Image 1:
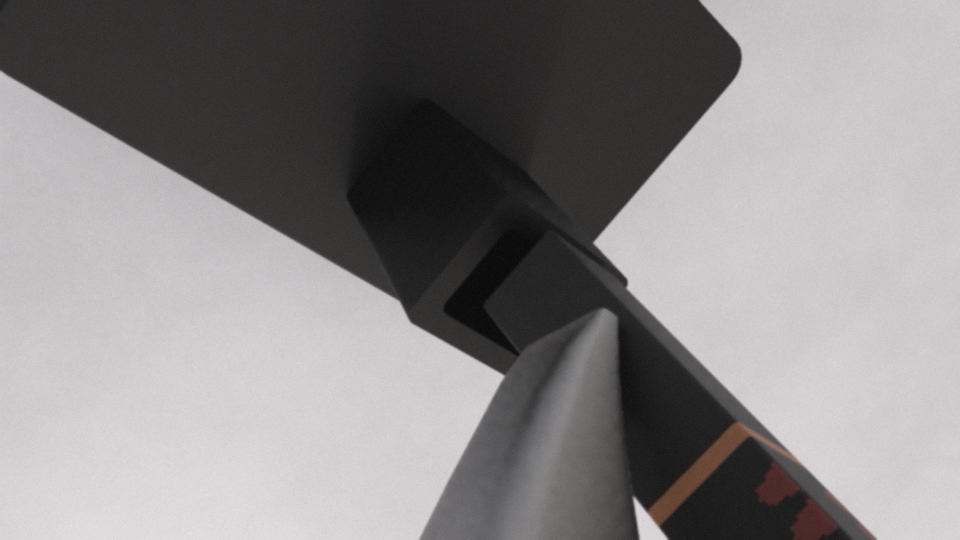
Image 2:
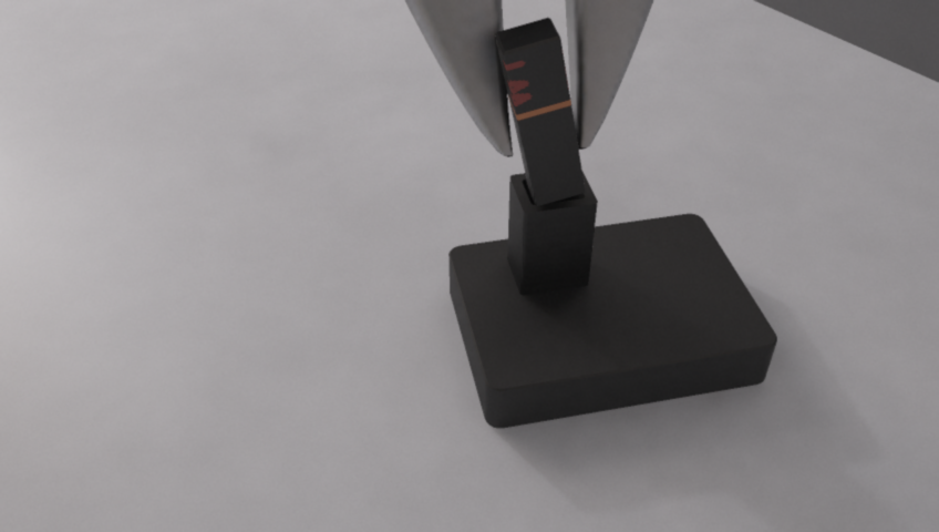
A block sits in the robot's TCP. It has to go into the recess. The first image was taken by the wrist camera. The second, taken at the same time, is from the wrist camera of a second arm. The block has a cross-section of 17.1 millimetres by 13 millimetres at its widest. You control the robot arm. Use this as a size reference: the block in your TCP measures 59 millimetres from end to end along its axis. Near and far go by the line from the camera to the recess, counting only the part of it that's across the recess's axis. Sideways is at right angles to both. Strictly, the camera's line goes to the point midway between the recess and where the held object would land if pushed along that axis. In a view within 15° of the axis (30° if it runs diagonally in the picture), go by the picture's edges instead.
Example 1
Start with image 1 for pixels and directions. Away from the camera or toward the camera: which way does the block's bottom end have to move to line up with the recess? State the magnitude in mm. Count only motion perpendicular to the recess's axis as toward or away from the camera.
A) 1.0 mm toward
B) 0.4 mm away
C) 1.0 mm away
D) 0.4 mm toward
C
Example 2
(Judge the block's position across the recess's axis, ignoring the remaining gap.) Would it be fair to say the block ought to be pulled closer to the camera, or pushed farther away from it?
pushed
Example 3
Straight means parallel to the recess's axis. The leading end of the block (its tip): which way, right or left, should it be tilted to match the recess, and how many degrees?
Right, 3°
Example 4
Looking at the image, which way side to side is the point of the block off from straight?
Left
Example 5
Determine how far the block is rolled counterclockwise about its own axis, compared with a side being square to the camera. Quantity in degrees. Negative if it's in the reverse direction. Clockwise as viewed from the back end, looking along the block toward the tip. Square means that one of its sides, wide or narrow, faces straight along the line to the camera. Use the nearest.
+10
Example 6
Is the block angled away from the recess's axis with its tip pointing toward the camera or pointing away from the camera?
Toward
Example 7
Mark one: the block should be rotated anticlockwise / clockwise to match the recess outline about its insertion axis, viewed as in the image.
anticlockwise
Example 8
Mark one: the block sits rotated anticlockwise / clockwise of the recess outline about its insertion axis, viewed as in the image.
clockwise
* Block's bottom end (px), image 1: (549, 288)
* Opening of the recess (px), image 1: (522, 299)
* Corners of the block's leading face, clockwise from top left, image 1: (546, 232), (608, 277), (552, 338), (485, 300)
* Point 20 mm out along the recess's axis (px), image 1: (585, 385)
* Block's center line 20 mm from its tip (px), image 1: (638, 387)
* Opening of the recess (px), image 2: (553, 188)
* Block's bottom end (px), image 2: (556, 189)
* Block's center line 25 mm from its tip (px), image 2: (545, 129)
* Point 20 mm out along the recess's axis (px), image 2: (556, 139)
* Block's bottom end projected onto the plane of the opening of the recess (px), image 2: (556, 195)
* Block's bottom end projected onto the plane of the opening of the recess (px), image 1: (541, 278)
